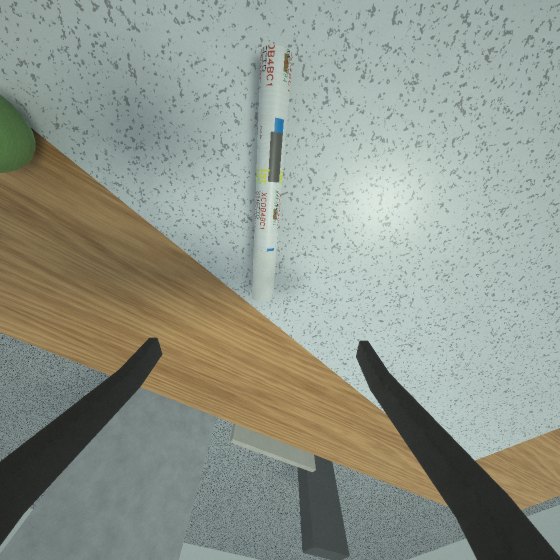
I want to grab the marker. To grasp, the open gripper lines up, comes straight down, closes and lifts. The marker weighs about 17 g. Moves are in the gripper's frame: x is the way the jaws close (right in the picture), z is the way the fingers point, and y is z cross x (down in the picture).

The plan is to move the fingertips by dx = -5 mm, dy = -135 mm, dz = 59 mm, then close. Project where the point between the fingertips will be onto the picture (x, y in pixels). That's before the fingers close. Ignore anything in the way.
[251, 58]

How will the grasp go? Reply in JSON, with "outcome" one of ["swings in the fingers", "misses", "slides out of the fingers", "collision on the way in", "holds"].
{"outcome": "holds"}
